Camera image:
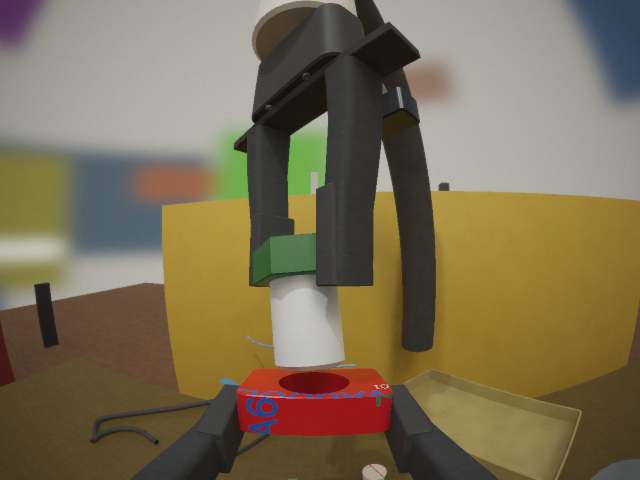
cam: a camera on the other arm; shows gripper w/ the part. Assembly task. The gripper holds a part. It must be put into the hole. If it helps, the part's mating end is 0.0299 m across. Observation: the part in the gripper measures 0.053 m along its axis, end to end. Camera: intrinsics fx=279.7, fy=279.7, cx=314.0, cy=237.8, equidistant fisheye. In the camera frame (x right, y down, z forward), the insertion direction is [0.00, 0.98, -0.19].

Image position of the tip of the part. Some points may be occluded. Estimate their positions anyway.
[310, 366]
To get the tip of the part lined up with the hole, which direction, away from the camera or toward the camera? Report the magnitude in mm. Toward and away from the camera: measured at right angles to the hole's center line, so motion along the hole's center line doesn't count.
Away, 6.1 mm
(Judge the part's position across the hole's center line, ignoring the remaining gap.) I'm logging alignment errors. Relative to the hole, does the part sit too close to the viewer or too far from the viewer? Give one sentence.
It sits too close to the viewer.
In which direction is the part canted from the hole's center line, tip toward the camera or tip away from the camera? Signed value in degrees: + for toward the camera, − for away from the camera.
8
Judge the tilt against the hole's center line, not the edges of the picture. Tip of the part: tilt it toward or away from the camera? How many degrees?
Away, 8°
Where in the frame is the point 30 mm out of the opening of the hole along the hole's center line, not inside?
[314, 318]
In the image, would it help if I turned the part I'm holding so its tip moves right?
No
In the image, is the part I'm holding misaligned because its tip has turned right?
Yes
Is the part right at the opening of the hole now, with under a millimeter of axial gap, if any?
No
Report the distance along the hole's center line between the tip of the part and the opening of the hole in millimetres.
9.3 mm
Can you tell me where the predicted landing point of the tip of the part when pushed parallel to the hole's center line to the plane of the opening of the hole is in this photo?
[310, 386]
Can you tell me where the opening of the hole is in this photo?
[314, 381]
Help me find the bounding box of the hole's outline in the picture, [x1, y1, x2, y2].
[278, 372, 349, 394]
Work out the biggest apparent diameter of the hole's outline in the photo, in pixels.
71 px
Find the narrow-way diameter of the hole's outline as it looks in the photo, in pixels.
22 px
